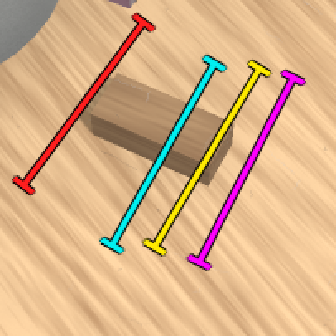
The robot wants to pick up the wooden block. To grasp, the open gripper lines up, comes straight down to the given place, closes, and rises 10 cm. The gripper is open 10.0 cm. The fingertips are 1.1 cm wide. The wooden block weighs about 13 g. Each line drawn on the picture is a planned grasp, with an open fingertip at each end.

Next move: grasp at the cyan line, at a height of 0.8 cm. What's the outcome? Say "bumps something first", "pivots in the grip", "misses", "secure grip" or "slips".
secure grip
